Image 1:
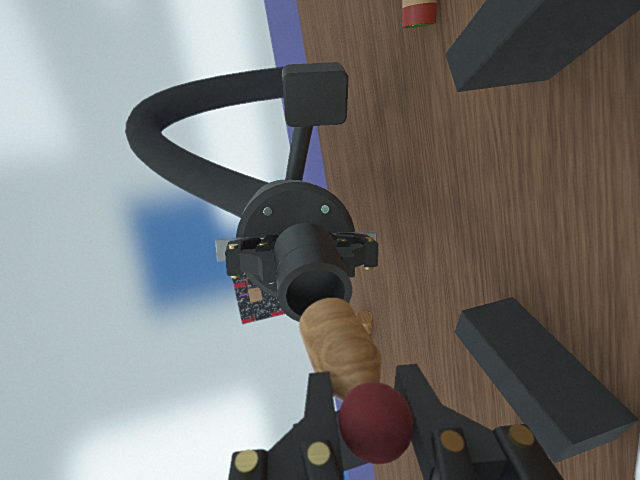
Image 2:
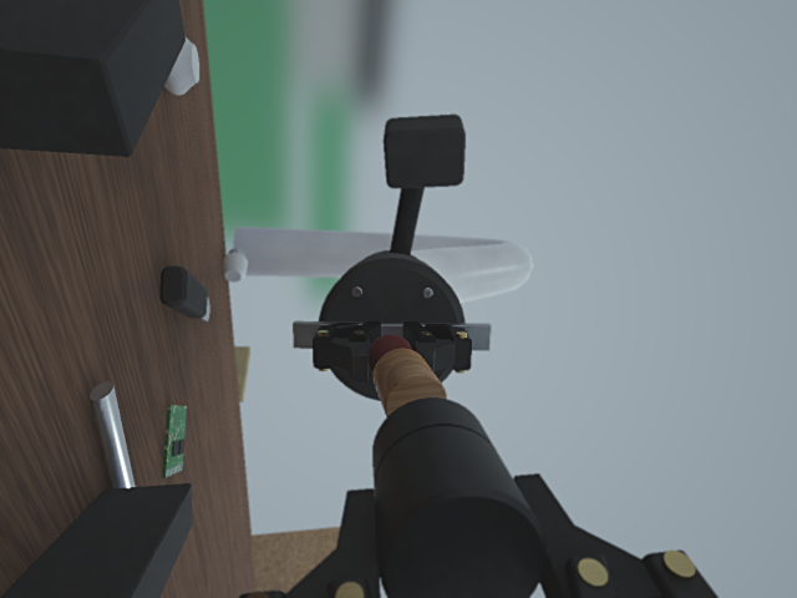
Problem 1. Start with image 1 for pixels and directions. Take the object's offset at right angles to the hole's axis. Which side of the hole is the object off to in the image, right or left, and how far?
Right, 1.4 mm

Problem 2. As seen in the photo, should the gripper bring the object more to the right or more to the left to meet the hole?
It should bring it more to the left.

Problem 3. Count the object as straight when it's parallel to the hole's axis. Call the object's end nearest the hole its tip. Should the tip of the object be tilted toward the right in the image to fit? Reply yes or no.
yes

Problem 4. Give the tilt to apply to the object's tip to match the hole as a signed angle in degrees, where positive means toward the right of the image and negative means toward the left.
+7°

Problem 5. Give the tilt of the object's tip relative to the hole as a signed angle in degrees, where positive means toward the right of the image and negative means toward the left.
-7°

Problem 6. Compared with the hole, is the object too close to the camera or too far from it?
Too close
